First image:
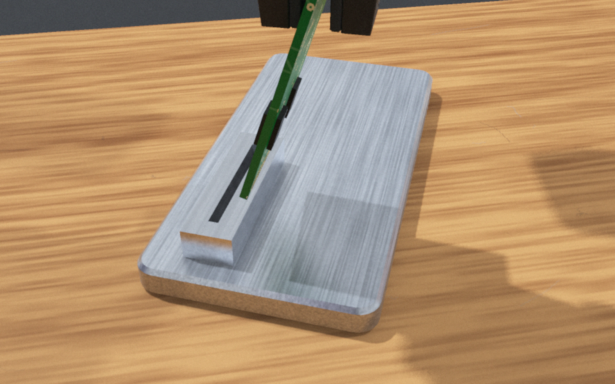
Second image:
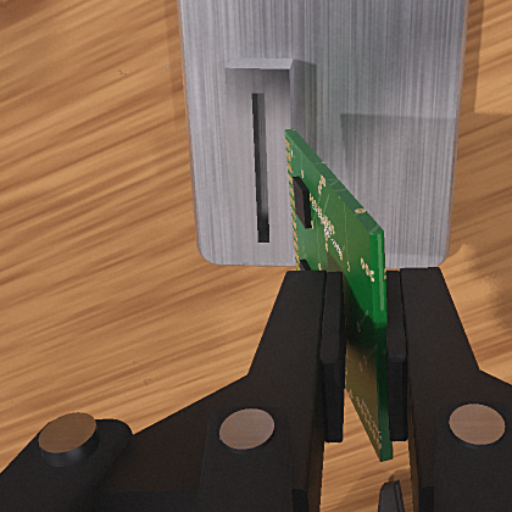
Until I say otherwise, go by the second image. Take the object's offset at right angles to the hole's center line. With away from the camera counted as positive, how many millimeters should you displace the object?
-1.5 mm
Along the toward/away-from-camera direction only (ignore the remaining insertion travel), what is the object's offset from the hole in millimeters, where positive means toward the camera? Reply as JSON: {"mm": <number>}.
{"mm": -1.5}
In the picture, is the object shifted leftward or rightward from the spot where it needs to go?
It's shifted rightward.
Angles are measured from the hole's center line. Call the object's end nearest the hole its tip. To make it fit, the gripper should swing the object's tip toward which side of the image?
Right
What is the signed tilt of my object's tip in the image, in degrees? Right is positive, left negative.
-15°
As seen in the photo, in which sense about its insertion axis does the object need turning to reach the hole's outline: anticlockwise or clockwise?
clockwise
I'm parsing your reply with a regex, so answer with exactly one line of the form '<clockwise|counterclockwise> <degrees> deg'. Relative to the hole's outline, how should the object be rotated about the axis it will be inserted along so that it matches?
clockwise 3 deg
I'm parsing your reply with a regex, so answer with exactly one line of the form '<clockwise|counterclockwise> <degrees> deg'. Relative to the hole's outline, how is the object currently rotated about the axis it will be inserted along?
counterclockwise 3 deg
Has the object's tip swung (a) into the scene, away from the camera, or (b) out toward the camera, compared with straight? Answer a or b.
a
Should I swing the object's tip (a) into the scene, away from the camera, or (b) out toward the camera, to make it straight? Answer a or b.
b
